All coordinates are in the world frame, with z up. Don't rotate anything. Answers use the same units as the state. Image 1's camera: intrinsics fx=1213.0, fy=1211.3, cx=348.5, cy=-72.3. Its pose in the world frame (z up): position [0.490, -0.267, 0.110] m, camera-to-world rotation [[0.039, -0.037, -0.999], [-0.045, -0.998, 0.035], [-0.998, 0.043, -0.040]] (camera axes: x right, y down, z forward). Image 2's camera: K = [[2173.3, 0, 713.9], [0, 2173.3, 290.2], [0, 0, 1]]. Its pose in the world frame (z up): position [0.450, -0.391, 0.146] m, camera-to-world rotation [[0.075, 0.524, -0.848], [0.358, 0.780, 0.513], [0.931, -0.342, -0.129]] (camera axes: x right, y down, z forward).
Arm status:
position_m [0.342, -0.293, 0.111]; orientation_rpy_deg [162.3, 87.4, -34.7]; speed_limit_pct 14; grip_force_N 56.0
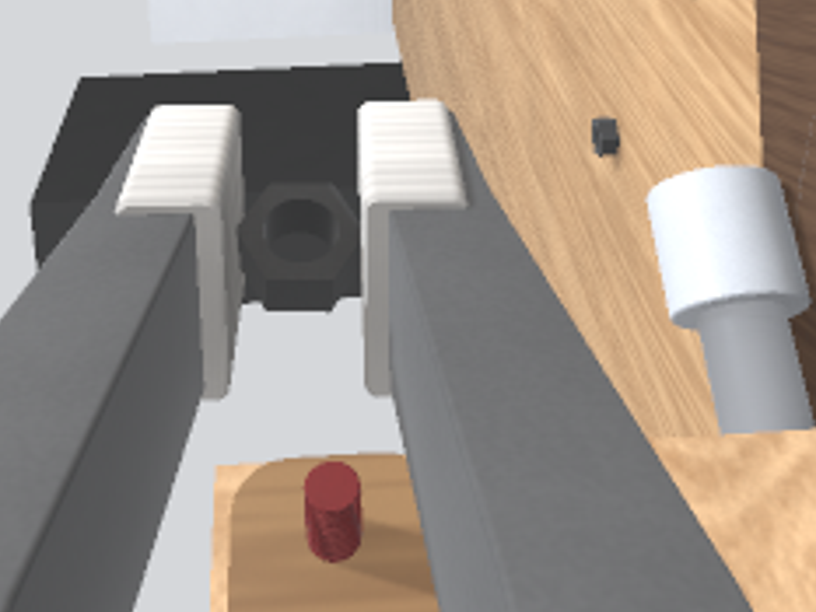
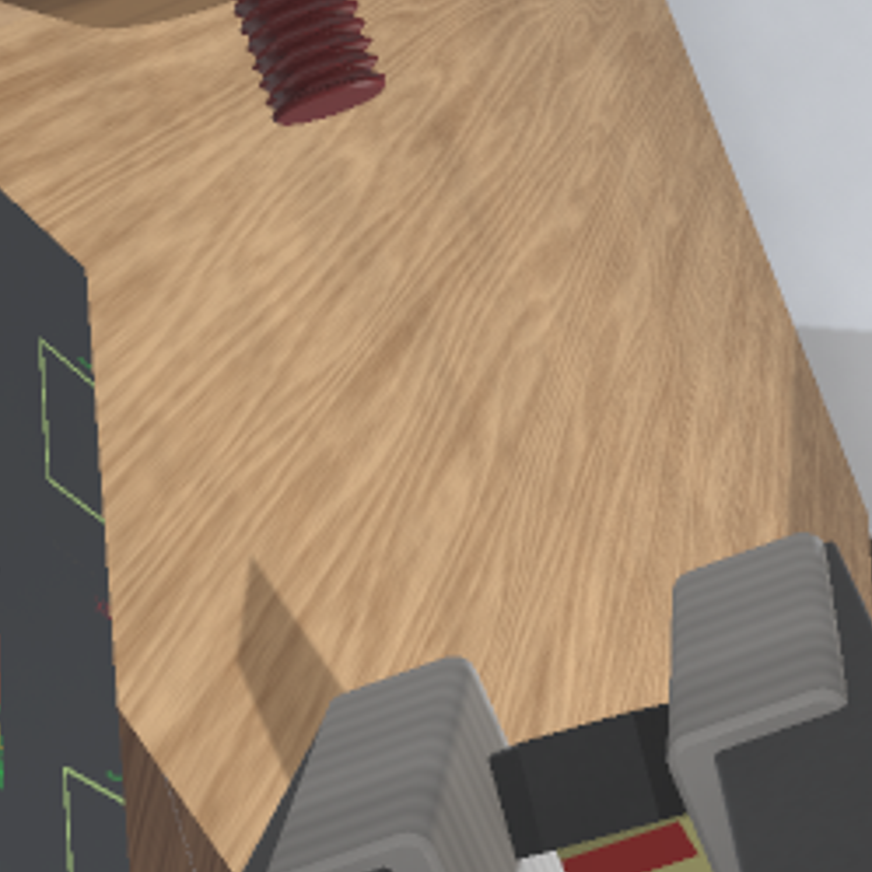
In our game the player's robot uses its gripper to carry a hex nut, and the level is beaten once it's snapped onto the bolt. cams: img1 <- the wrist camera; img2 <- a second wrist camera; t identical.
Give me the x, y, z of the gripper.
[0.342, -0.293, 0.111]
